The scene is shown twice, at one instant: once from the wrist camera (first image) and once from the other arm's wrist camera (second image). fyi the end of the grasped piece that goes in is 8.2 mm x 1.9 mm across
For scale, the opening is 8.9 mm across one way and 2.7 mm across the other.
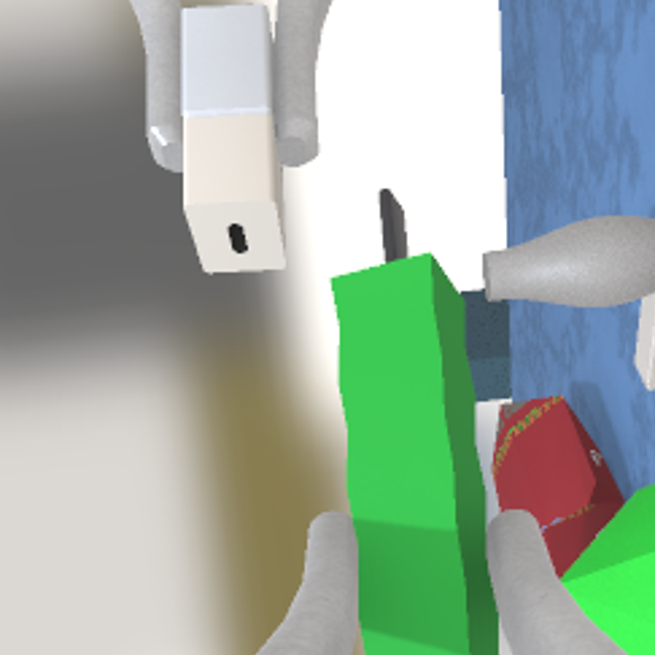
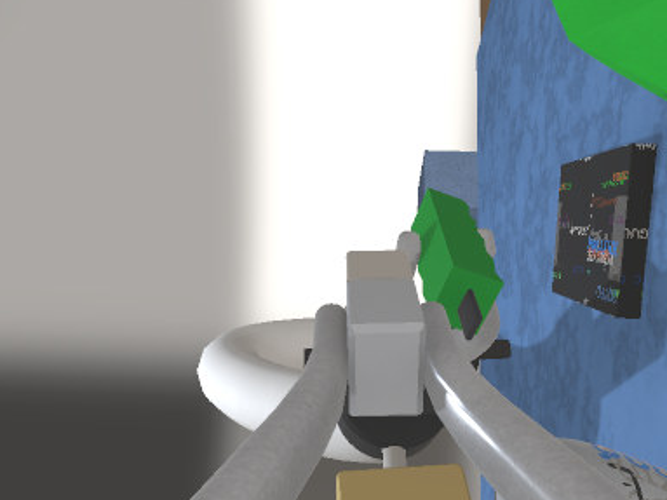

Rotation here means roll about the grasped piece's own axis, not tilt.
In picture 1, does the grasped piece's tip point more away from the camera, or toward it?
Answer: Away

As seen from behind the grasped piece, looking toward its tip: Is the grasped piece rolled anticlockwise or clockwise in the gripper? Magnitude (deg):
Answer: 21° anticlockwise

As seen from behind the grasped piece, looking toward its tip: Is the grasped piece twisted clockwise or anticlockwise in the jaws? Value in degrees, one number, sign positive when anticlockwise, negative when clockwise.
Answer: 21
